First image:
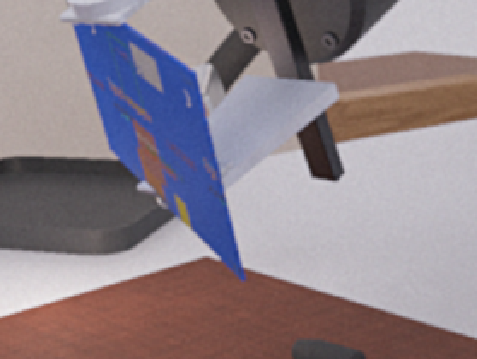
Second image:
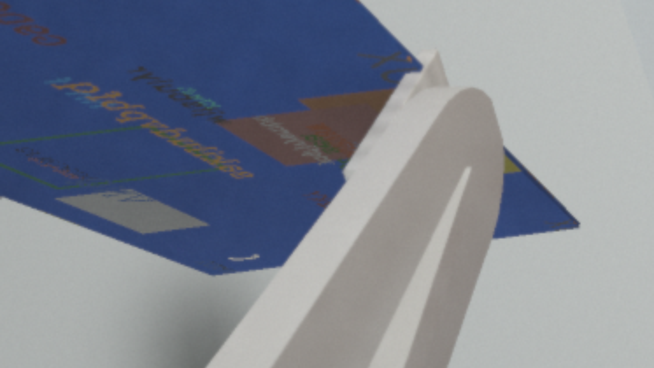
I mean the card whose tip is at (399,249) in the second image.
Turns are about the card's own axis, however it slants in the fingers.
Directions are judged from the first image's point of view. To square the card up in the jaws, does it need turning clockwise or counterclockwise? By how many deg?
Counterclockwise, 7°

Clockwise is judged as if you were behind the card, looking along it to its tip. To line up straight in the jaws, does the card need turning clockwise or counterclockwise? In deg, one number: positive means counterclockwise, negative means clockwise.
-7
